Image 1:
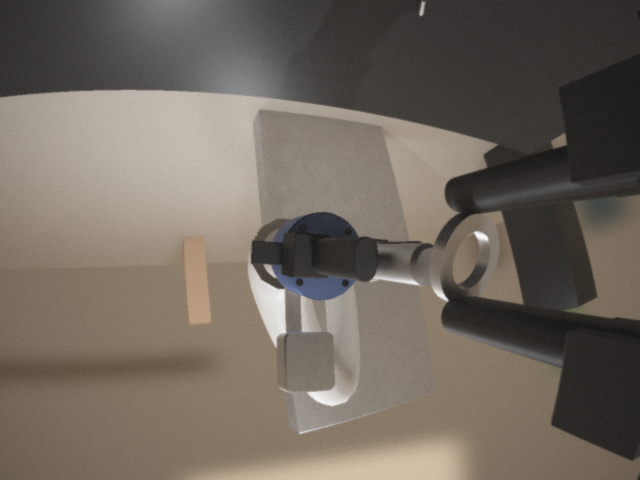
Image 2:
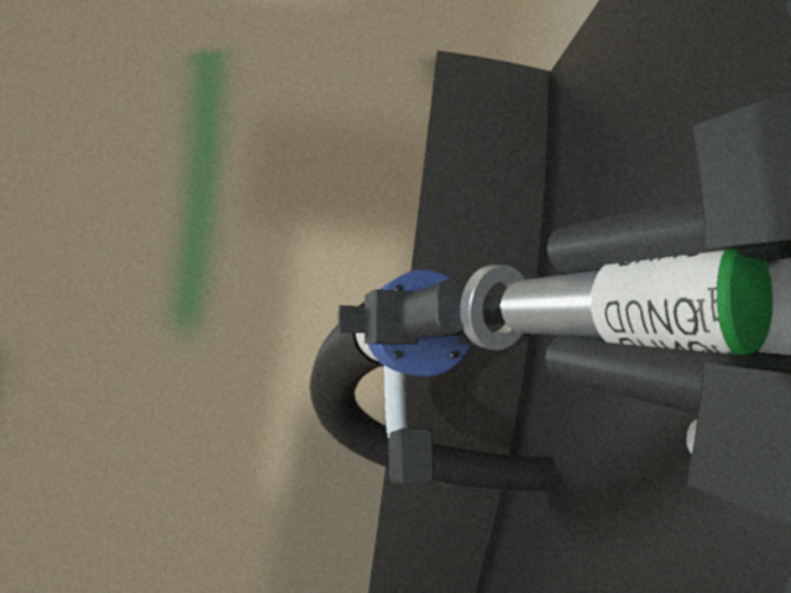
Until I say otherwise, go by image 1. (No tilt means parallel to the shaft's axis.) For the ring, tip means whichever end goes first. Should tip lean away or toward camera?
away
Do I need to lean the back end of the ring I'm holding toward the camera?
Yes.
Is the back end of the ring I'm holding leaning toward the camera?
No.
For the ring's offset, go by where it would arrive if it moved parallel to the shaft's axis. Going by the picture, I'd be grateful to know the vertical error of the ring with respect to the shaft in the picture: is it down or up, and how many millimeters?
Up, 3.6 mm
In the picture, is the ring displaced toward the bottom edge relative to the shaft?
No
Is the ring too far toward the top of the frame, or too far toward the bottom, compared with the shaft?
Too far toward the top
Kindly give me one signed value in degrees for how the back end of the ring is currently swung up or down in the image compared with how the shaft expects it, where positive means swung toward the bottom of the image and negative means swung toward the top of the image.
+13°
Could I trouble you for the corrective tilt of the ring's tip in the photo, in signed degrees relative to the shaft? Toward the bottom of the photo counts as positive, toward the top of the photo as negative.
+13°
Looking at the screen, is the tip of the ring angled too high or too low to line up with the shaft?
Too high
